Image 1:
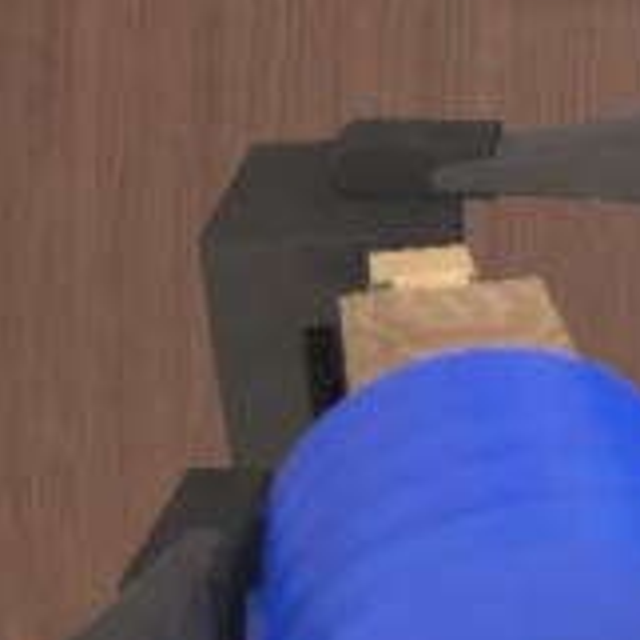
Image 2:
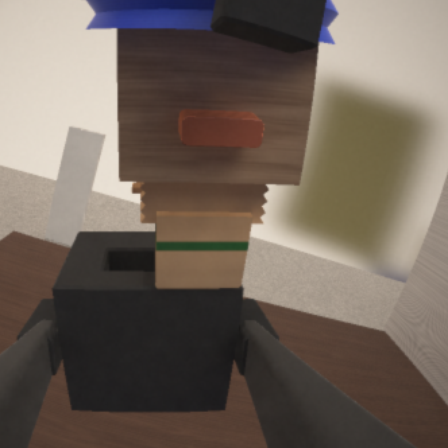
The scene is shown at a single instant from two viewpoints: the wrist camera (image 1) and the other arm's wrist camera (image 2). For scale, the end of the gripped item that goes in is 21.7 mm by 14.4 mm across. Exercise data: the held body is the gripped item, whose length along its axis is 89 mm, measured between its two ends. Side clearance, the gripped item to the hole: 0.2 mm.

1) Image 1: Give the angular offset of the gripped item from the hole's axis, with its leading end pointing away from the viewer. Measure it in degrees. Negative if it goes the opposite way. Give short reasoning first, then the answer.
Leading end at (420, 312)
50 mm back along its center line: (468, 503)
If it were straight, that would be at (399, 510)
The difference has a component of 14.0 px toward the viewer
At about 7.03 px/mm, that's 14.0 / 7.03 = 2.0 mm
Its tail end leans asin(2.0 / 50) = 2° that way, so its leading end points away from the viewer
Answer: 2
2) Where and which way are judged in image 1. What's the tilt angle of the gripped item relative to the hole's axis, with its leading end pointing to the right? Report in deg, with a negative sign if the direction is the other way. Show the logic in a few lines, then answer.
Leading end at (420, 312)
50 mm back along its center line: (468, 503)
If it were straight, that would be at (399, 510)
The difference has a component of 67.4 px to the right
At about 8.77 px/mm, that's 67.4 / 8.77 = 7.7 mm
Its tail end leans asin(7.7 / 50) = 9° that way, so its leading end points to the left
Answer: -9
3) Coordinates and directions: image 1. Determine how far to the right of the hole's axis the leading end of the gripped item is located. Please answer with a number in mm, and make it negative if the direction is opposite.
8.3
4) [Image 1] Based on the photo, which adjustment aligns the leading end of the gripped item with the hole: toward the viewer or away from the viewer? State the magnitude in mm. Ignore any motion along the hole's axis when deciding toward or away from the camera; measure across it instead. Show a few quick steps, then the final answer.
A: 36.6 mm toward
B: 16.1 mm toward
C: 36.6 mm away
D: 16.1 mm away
Image 1: leading end at (420, 312), hole at (354, 389)
Image 2: leading end at (195, 272), hole at (143, 258)
Let g be the gap along the axis, d the offset away from image 1's camera, and s the offset to the right in image 1
s ≈ 8.3 mm
In image 1 it looks -13.4 mm out along the axis: 0.52 g + 0.85 d - 0.04 s = -13.4
In image 2 it looks -3.8 mm out along the axis: 0.9 g + 0.09 d - 0.42 s = -3.8
Solving: g = 1.3 mm, d = -16.1 mm
Answer: D
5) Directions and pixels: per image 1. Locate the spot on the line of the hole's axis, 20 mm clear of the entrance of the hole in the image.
(341, 460)
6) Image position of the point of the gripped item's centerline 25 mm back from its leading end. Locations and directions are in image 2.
(203, 185)
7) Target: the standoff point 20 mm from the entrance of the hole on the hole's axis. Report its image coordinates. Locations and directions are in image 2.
(142, 192)
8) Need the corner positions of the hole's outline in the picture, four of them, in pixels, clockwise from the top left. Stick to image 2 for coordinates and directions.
(108, 248), (178, 248), (182, 270), (102, 269)
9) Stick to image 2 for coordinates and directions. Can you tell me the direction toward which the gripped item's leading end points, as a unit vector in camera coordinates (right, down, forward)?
[-0.01, 0.87, 0.50]
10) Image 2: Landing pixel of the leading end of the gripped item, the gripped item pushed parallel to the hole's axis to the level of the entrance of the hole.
(195, 276)
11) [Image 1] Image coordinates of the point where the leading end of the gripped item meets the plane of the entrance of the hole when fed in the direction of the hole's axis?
(420, 308)
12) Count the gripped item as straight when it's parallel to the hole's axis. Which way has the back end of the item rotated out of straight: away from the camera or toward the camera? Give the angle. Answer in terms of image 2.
Toward the camera, 9°
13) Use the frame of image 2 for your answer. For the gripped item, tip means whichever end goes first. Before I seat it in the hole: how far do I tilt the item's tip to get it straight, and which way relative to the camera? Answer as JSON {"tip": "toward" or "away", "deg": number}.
{"tip": "toward", "deg": 9}
